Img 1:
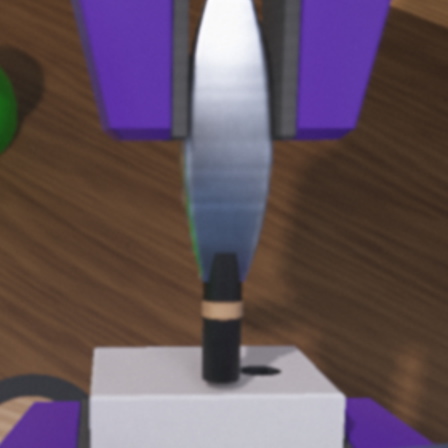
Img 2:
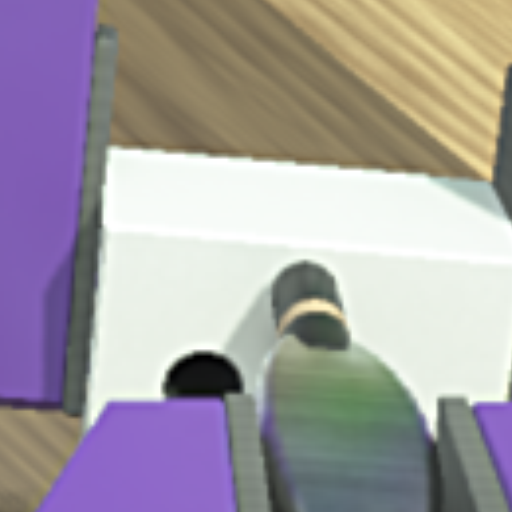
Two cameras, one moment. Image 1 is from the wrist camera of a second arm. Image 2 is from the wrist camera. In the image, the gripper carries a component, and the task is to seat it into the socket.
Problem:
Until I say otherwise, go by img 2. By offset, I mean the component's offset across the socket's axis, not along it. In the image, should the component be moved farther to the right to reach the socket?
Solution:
No
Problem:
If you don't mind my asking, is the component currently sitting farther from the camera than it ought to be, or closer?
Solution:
closer
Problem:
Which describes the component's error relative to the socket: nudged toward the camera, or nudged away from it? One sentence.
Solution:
It's nudged toward the camera.
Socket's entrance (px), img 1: (259,370)
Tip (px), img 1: (220,379)
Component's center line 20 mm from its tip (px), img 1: (224,187)
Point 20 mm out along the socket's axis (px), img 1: (264,194)
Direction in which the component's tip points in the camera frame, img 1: [0.00, 0.97, 0.22]
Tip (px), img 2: (304,291)
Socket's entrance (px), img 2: (203,387)
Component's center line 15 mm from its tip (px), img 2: (325,388)
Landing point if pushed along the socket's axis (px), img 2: (302,285)
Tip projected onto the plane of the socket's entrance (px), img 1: (220,388)
